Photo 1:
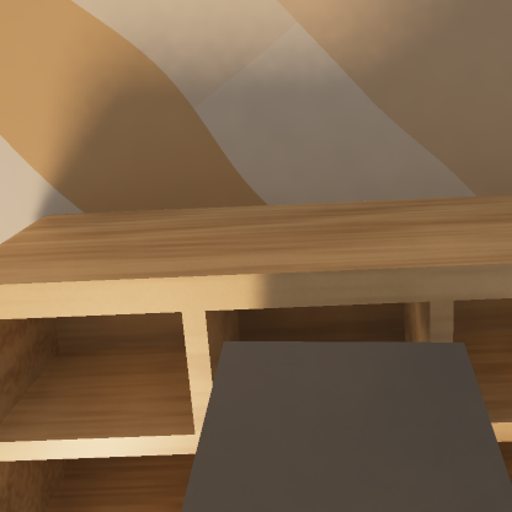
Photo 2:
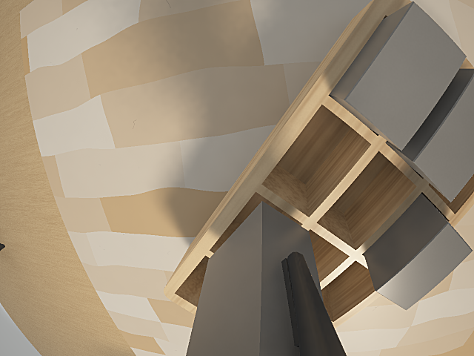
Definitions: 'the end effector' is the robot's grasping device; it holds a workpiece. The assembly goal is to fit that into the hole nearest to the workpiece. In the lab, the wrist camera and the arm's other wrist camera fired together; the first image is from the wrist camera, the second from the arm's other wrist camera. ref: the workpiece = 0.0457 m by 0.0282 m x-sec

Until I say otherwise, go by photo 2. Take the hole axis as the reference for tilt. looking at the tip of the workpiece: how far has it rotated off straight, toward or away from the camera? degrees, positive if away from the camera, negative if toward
-4°
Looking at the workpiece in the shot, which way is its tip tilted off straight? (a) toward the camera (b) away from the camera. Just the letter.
a
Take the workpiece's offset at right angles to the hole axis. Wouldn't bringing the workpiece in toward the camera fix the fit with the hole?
No
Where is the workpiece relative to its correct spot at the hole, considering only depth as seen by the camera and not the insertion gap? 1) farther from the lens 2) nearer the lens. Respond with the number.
2
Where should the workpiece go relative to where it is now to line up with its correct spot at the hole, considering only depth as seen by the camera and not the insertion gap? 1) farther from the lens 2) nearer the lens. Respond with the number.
1
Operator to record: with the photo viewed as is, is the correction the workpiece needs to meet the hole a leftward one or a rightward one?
Leftward
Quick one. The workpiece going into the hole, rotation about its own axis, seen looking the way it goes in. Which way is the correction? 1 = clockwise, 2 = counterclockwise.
2
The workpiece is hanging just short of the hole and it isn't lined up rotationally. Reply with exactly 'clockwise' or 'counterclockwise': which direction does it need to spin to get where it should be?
counterclockwise
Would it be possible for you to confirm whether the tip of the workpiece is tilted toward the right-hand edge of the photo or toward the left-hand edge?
It is tilted toward the left-hand edge.
